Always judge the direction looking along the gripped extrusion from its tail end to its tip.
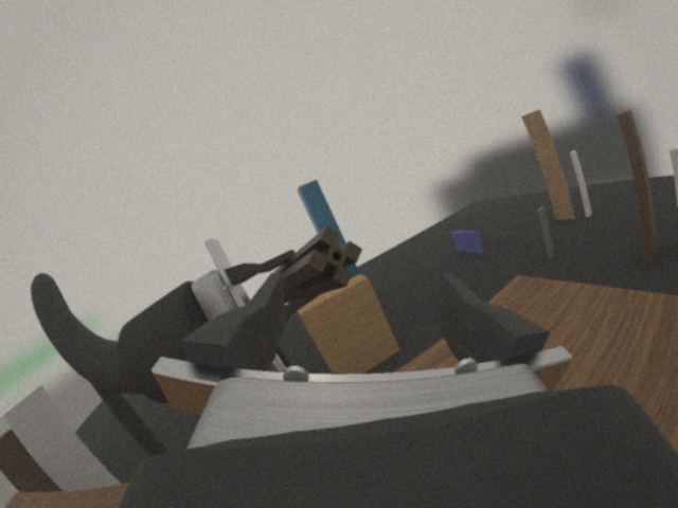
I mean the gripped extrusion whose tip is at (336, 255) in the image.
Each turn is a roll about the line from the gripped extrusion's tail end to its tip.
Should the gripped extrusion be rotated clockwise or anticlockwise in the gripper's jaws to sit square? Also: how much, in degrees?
32° anticlockwise
